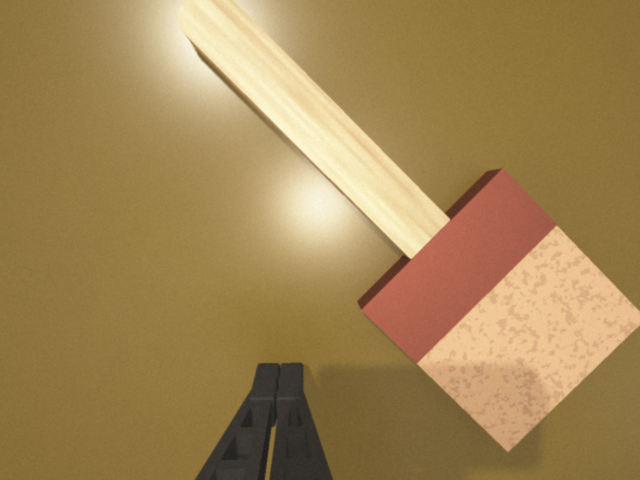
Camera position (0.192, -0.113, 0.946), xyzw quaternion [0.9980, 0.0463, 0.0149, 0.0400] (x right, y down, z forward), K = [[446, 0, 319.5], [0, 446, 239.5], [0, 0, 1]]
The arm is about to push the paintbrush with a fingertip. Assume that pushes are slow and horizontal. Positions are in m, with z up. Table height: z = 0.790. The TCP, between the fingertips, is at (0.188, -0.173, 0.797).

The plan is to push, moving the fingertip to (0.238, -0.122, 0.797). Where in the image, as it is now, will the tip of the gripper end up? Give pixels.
(442, 243)

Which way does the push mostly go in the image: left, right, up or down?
right

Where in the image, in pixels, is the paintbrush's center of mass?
(436, 249)

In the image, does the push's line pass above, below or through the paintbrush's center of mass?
Through it

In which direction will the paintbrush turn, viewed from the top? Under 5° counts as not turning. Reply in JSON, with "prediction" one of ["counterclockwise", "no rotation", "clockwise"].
{"prediction": "no rotation"}
